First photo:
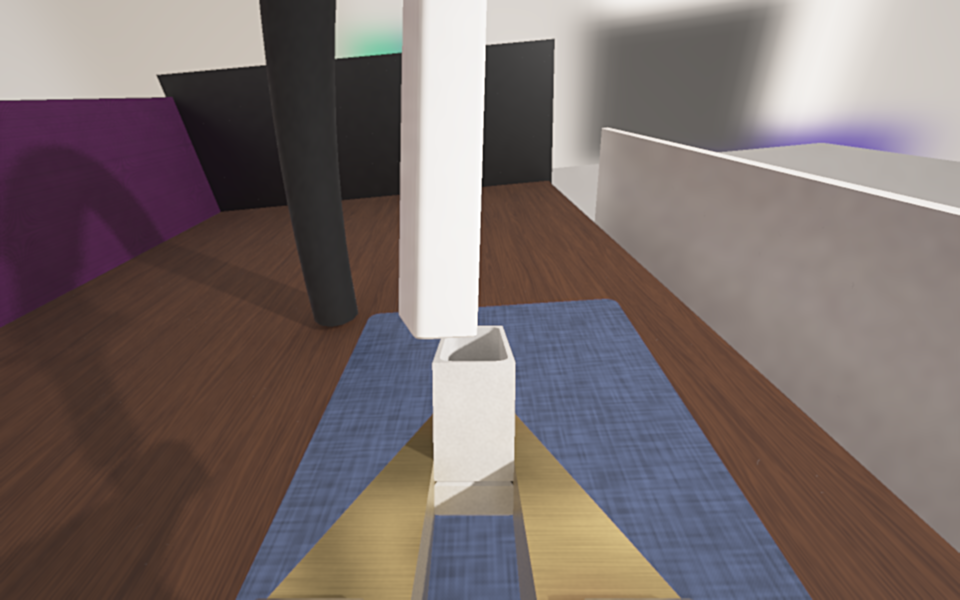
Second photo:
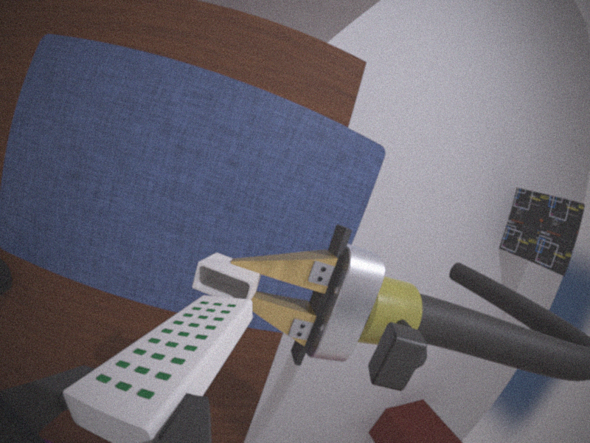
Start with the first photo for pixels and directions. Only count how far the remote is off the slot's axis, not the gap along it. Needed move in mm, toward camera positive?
-8.4 mm
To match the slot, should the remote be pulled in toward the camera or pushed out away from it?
Pushed out
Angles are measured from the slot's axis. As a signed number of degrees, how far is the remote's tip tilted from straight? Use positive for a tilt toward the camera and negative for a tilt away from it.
+2°
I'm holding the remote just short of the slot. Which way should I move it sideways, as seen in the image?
Right.
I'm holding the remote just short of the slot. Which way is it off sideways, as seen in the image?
Left.
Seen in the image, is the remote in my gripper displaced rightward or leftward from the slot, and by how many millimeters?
Leftward, 12.0 mm
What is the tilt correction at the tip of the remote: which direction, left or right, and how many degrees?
Right, 2°
